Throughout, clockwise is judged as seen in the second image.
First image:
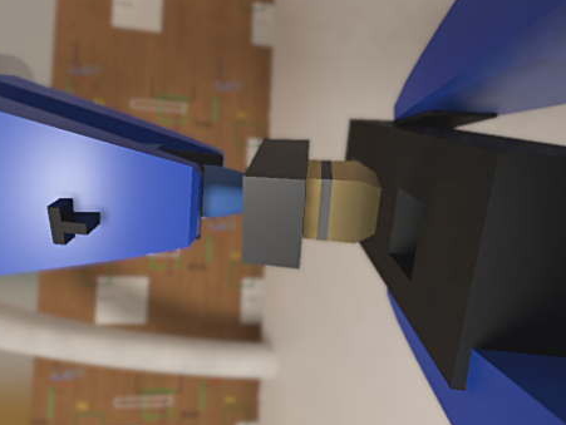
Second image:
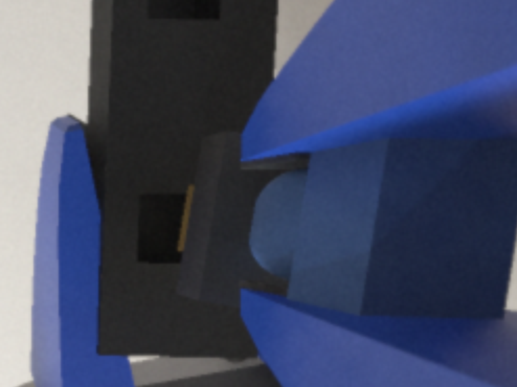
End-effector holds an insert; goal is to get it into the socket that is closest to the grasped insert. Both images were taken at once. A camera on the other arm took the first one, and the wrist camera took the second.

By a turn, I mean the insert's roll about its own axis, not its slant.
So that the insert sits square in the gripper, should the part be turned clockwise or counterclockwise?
Counterclockwise
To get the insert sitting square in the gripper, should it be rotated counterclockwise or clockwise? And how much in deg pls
8.9° counterclockwise
